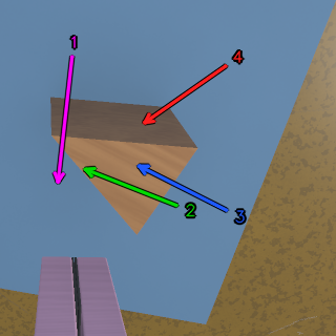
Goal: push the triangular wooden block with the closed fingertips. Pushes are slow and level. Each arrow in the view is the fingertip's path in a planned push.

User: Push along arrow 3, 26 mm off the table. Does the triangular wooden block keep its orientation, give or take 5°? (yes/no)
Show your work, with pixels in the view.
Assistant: The push goes from [226, 210] to [139, 166].
In the view, it goes mostly left.
The center of mass is at [120, 149]. Projected to the push's height, it's at [123, 157].
The push's line passes through the center of mass.
Pushing left, through the center of mass, slides it with almost no turn.
Answer: yes
